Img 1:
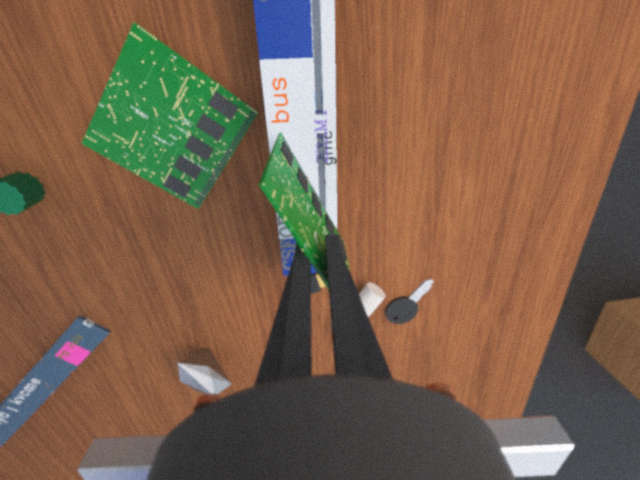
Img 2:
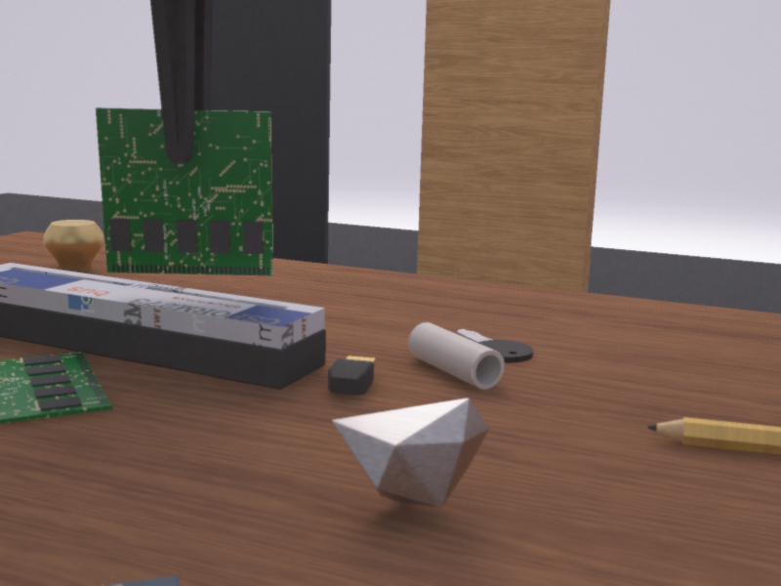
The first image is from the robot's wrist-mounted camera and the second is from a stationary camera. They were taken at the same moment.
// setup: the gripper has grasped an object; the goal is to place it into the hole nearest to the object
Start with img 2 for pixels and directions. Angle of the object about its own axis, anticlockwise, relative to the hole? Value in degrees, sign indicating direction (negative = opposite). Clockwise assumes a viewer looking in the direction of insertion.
26

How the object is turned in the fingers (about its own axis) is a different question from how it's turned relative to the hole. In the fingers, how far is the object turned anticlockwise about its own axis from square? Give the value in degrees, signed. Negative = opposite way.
26

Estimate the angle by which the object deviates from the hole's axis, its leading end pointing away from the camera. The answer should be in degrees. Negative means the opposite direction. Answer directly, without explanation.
5
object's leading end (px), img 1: (314, 192)
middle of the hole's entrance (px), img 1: (322, 199)
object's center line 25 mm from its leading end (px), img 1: (315, 213)
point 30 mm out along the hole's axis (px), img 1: (329, 221)
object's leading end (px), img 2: (190, 273)
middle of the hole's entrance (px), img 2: (213, 297)
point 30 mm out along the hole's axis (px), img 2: (212, 228)
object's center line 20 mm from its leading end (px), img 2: (188, 228)
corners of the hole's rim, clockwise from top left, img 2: (143, 288), (148, 286), (288, 306), (284, 308)
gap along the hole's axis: 10 mm
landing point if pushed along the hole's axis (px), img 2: (191, 297)
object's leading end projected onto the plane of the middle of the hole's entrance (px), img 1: (312, 186)

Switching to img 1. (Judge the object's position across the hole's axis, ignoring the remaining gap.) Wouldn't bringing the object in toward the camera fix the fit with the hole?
No

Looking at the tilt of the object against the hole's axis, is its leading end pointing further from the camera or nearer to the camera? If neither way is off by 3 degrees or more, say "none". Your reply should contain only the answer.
none
